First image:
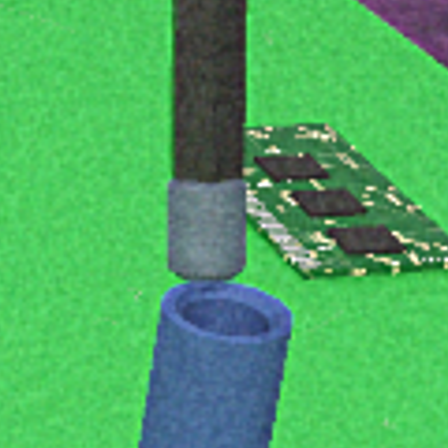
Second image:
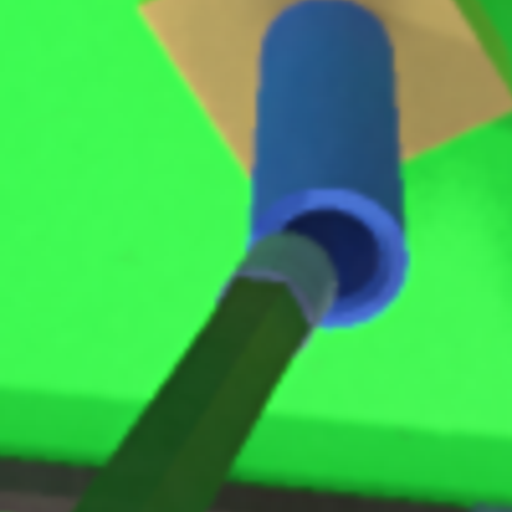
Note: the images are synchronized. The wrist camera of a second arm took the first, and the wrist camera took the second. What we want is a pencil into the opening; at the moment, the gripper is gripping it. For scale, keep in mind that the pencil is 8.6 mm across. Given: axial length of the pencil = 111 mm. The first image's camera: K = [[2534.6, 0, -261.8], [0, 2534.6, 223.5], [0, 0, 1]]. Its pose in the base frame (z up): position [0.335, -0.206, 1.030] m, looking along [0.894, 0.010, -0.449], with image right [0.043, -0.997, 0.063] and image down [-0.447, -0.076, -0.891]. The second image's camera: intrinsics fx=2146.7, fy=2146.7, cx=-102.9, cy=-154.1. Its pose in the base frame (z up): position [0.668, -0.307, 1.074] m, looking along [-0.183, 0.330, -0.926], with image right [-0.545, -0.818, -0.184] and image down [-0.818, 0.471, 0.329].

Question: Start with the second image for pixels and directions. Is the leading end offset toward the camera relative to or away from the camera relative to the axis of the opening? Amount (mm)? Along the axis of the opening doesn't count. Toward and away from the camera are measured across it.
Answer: Toward, 0.2 mm
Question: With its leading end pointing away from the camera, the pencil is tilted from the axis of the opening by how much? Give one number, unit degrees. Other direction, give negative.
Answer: 9
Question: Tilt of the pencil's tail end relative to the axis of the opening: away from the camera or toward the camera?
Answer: Toward
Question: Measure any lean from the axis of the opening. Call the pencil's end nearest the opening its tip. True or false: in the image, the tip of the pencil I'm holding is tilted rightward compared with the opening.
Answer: True
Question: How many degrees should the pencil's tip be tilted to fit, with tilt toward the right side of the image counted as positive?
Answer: -12°
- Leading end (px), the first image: (205, 275)
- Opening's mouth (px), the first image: (227, 310)
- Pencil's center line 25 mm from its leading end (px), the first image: (208, 48)
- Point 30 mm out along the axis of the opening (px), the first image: (270, 58)
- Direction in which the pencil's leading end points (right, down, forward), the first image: [0.03, 0.98, 0.22]
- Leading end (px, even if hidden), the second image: (290, 274)
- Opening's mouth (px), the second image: (327, 259)
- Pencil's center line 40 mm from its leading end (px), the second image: (166, 469)
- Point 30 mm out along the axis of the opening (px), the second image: (327, 456)
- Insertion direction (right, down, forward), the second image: [0.18, -0.33, 0.93]
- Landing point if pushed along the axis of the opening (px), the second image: (291, 255)
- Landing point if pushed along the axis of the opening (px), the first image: (201, 301)
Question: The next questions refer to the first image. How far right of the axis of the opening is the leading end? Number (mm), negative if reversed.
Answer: -2.9
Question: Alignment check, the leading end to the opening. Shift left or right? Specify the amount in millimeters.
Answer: Right, 2.9 mm
